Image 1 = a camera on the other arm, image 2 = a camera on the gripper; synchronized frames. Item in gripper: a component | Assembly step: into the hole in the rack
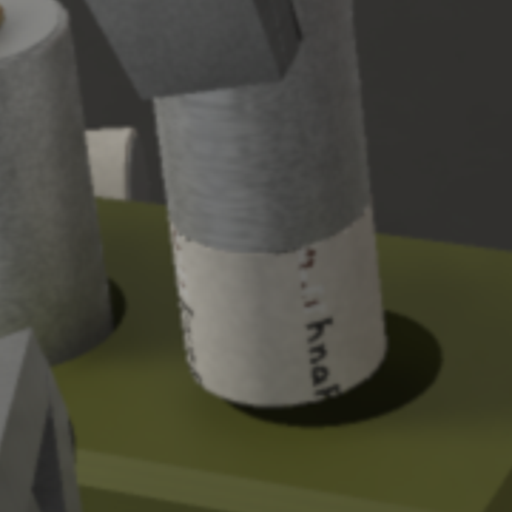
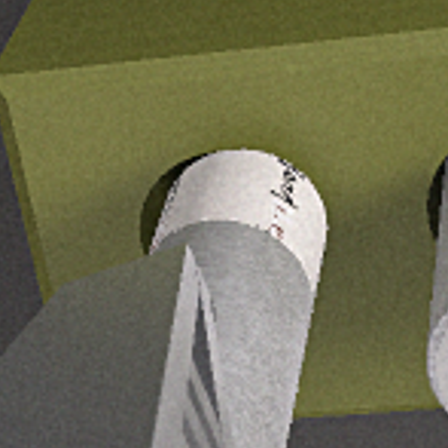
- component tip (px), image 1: (287, 356)
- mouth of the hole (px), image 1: (327, 364)
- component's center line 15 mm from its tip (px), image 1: (266, 174)
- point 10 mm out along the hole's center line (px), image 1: (314, 245)
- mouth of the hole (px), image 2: (232, 235)
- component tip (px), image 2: (246, 220)
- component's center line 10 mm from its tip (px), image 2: (230, 279)
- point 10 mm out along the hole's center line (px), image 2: (216, 294)
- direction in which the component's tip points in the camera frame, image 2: [0.16, -0.40, 0.90]
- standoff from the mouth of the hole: 2 mm
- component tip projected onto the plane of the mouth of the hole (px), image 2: (248, 210)
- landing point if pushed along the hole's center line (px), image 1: (289, 377)
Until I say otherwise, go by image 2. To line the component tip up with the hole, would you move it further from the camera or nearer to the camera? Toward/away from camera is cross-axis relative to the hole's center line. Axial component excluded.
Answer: further
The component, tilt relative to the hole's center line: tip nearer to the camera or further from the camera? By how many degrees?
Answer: 0°
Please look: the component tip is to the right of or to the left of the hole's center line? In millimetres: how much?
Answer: right, 1 mm
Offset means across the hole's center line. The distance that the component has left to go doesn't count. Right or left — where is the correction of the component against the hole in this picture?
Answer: Left
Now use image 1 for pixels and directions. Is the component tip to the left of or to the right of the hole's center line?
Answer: left
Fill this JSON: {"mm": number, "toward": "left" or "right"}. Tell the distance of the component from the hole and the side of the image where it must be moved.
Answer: {"mm": 3, "toward": "right"}
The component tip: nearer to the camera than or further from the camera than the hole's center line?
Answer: nearer
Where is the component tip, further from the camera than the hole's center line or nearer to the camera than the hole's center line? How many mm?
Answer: nearer, 1 mm
